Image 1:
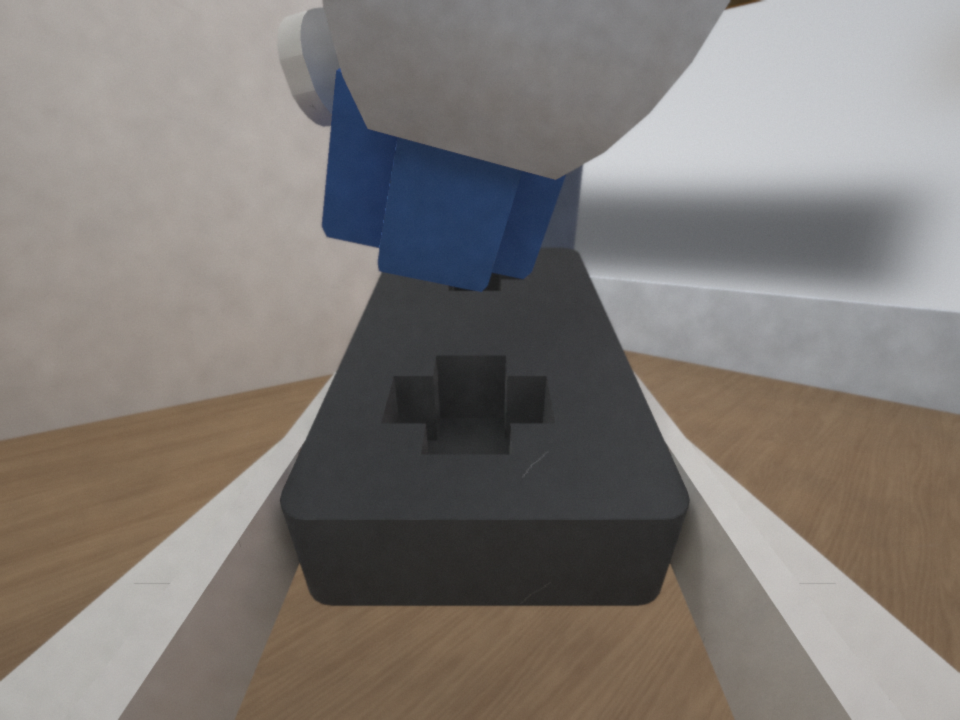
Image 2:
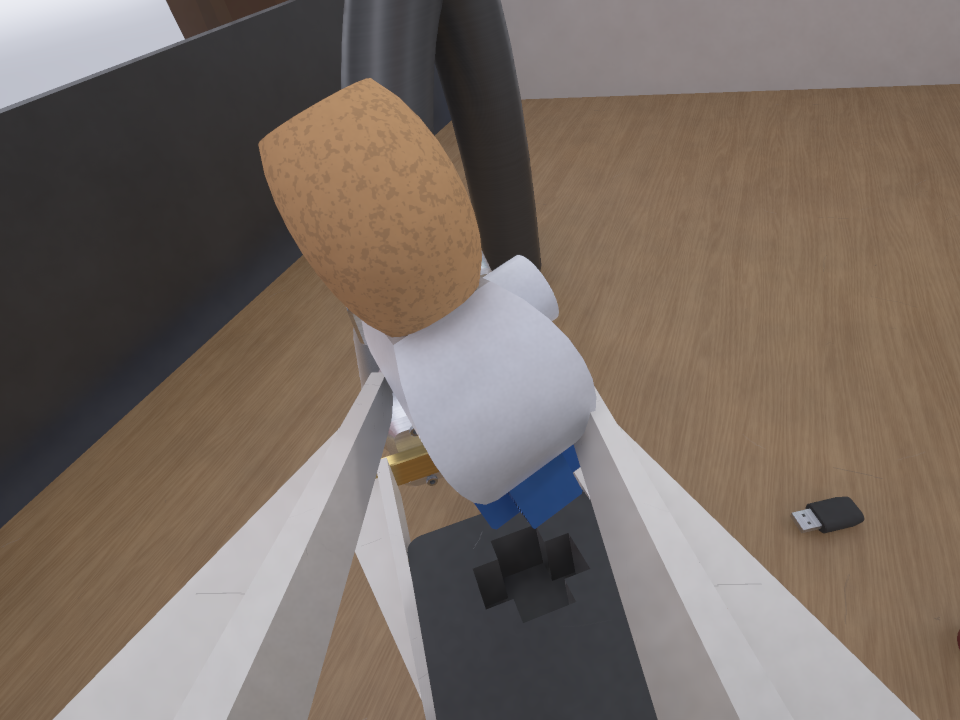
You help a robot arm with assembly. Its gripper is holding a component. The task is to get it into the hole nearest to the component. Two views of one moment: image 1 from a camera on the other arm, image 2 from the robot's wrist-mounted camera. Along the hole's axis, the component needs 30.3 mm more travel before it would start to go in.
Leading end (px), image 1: (428,241)
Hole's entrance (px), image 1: (469,398)
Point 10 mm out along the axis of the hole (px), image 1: (468,353)
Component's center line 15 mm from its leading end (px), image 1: (450,140)
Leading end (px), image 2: (531,480)
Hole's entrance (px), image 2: (529,568)
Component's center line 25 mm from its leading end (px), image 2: (488,410)
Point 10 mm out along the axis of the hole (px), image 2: (523,543)
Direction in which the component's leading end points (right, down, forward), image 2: [0.45, 0.77, 0.45]
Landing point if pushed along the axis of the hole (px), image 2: (548,562)
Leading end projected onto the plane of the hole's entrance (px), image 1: (438,397)
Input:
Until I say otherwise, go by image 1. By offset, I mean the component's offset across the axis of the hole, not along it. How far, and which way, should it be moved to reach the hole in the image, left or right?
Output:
5.8 mm right
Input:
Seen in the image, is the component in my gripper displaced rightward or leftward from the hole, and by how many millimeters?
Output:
Leftward, 5.8 mm
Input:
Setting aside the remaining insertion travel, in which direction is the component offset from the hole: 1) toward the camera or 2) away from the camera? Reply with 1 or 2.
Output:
2
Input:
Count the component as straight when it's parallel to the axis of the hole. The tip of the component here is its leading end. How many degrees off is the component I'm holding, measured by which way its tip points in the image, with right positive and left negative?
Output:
-15.5°
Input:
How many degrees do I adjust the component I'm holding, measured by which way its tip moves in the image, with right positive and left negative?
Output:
15.5°
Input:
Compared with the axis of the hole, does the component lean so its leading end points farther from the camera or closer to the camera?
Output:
Farther
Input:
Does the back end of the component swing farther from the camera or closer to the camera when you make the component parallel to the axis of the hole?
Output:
Farther
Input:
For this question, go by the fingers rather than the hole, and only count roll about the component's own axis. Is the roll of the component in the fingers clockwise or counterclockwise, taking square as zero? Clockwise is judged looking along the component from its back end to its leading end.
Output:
Counterclockwise
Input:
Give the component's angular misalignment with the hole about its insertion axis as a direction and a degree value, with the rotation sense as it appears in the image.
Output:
anticlockwise 7.0 deg
